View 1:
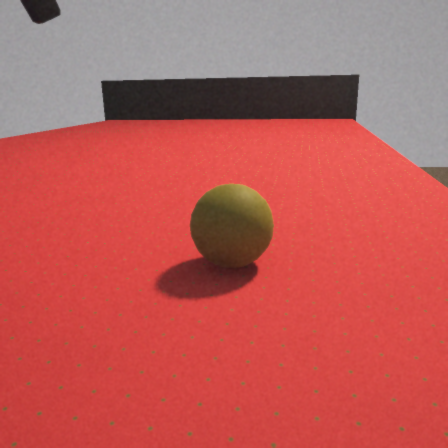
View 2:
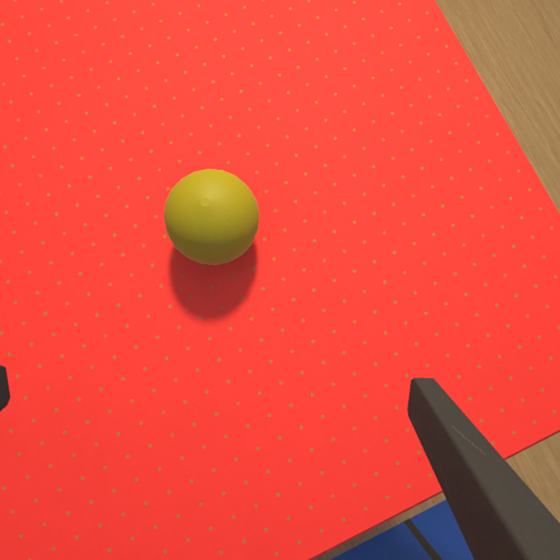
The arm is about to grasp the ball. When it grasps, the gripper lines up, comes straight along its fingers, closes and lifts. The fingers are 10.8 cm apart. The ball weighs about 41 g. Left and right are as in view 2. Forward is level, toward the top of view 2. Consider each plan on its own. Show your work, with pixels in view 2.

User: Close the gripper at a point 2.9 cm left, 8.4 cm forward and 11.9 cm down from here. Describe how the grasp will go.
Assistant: Open fingertips: (97, 214) and (289, 221)
Their height above the table: 1.7 cm
Way in: clear.
The fingers overlap it by 3.4 cm from their tips.
Width at the pads: 5.0 cm
Once gripped, the pads press on it head-on.
Weight: about 41 g
Center of mass: (212, 217)
The pads can hold that.
Answer: It's held firmly, and lifts cleanly.

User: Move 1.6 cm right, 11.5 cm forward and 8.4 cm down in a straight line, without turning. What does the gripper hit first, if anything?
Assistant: Path of the gripper's tip: (209, 388) to (272, 136)
Height above the table: 13.5 cm to 5.1 cm
Nothing is in the way.
Answer: Nothing

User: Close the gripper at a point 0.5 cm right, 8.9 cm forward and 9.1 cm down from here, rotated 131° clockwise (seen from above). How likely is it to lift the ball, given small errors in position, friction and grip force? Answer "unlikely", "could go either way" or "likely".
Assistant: Open fingertips: (172, 269) and (321, 119)
Their height above the table: 4.4 cm
Way in: clear.
The fingers overlap it by 1.0 cm from their tips.
They meet a corner or a slope.
That's too steep for friction to hold.
Answer: unlikely

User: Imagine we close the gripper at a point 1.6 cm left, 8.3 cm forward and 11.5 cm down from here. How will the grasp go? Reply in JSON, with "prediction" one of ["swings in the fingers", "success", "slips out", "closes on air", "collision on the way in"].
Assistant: Open fingertips: (116, 214) and (310, 220)
Their height above the table: 2.0 cm
Way in: clear.
The fingers overlap it by 3.1 cm from their tips.
Width at the pads: 5.0 cm
Once gripped, the pads press on it head-on.
Weight: about 41 g
Center of mass: (212, 217)
The pads can hold that.
Answer: {"prediction": "success"}

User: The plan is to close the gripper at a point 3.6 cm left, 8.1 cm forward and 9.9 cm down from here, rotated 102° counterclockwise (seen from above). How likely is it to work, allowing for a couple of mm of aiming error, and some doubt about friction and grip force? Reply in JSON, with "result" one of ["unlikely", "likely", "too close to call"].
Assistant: Open fingertips: (157, 117) and (187, 314)
Their height above the table: 3.6 cm
Way in: clear.
The fingers overlap it by 1.8 cm from their tips.
They meet a corner or a slope.
That's too steep for friction to hold.
Answer: {"result": "unlikely"}

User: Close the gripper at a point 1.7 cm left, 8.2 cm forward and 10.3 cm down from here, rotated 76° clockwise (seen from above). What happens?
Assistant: Open fingertips: (190, 119) and (228, 312)
Their height above the table: 3.2 cm
Way in: clear.
The fingers overlap it by 2.0 cm from their tips.
Width at the pads: 4.8 cm
Once gripped, the pads press on it about 10° from head-on.
Weight: about 41 g
Center of mass: (212, 217)
The pads can hold that.
Answer: It's held firmly, and lifts cleanly.
